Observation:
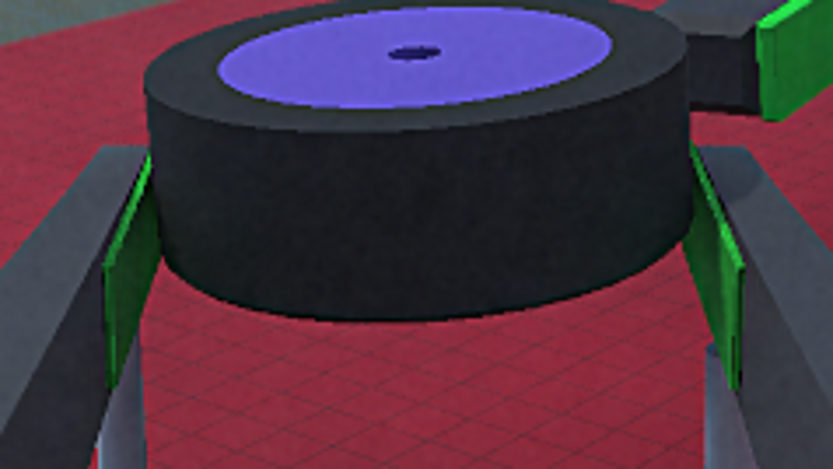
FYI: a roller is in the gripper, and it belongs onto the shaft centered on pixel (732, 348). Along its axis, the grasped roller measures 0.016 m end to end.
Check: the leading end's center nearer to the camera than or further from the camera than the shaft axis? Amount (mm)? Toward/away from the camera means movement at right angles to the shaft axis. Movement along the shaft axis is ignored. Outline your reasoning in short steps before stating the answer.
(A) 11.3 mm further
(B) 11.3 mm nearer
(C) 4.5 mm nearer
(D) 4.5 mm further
Leading end at x=426, y=228, shaft at x=732, y=348
Gap along the axis ≈ 6.6 mm
Pushed straight on, it lands at x=428, y=299
Its miss has a component of 48.0 px further from the camera
Scale that way ≈ 4.26 px/mm
Offset = 48.0 / 4.26 = 11.3 mm
=> A

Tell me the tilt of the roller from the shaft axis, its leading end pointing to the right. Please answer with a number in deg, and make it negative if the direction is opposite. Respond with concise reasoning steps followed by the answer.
Leading end at x=426, y=228
10 mm back along its center line: x=419, y=119
If it were straight, that would be at x=424, y=119
The difference has a component of 4.9 px to the left
At about 11.47 px/mm, that's 4.9 / 11.47 = 0.4 mm
Its upper end leans asin(0.4 / 10) = 2° that way, so its leading end points to the right
=> 2

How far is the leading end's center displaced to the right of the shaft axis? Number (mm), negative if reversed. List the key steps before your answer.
Leading end at x=426, y=228, shaft at x=732, y=348
Gap along the axis ≈ 6.6 mm
Pushed straight on, it lands at x=428, y=299
Its miss has a component of 303.8 px to the left
Scale that way ≈ 11.67 px/mm
Offset = 303.8 / 11.67 = 26.0 mm
=> -26.0
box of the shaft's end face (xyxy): [705, 338, 760, 359]
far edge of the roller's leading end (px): x=441, y=150
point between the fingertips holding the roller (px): x=423, y=192
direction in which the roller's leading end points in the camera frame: [0.07, 0.97, 0.24]
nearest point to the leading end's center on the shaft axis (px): x=733, y=273
